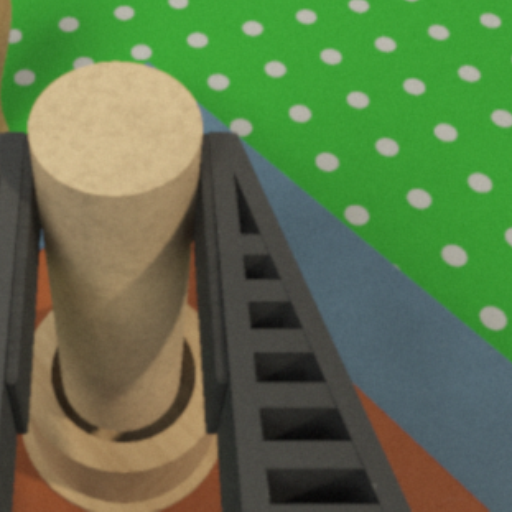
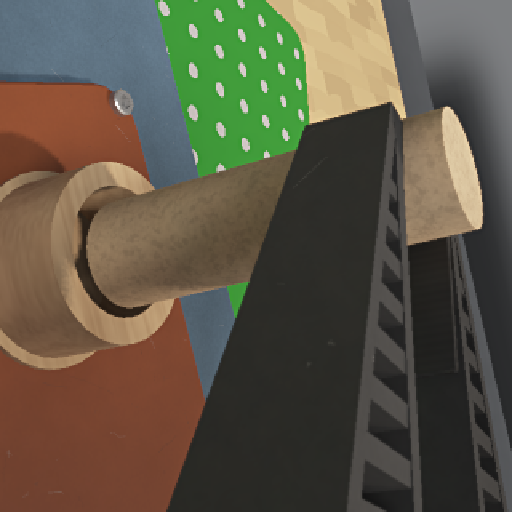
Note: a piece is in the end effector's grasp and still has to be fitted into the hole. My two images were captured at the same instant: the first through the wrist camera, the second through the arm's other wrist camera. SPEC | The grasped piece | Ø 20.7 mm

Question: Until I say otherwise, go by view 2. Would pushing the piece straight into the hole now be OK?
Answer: Yes. It's lined up and straight, so slide it straight in.
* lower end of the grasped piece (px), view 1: (121, 373)
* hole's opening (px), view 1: (123, 370)
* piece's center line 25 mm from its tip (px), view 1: (119, 303)
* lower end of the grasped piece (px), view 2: (126, 253)
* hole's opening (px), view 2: (122, 250)
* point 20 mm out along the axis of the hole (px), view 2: (209, 229)
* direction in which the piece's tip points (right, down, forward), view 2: [-0.92, 0.26, 0.29]
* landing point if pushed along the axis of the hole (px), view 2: (119, 255)
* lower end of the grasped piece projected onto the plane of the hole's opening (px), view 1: (121, 377)
